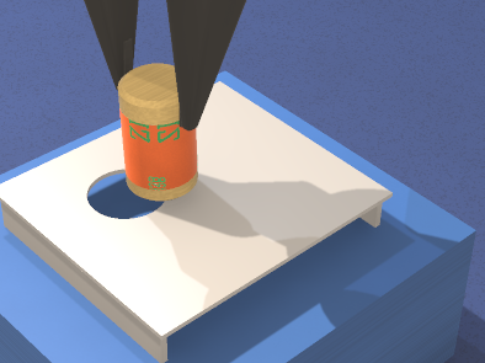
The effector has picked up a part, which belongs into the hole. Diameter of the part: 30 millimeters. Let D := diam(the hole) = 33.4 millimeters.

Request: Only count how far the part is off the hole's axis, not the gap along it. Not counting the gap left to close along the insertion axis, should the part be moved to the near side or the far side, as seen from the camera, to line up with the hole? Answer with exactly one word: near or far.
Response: near
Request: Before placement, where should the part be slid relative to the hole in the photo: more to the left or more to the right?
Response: It should be slid more to the left.
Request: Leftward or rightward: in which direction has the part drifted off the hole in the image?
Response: Rightward
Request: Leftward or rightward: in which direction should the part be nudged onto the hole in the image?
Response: Leftward
